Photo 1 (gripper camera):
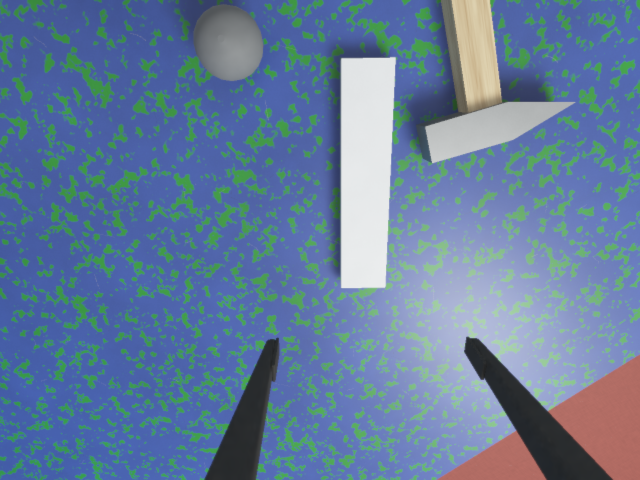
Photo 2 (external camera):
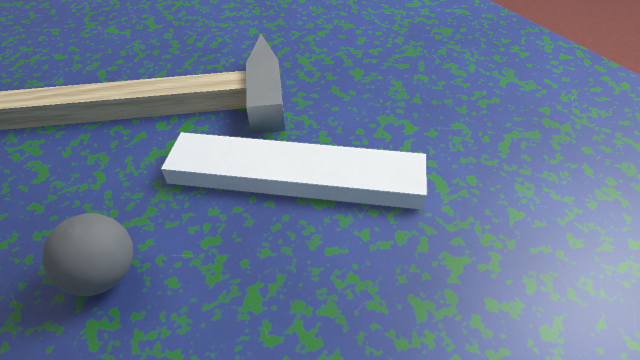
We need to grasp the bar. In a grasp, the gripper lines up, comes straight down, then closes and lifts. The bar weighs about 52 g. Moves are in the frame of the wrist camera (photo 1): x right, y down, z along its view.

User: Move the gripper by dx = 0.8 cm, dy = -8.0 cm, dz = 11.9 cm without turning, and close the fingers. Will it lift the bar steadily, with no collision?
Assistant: Yes

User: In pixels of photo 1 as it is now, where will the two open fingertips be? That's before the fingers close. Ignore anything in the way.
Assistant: [311, 172] and [407, 172]
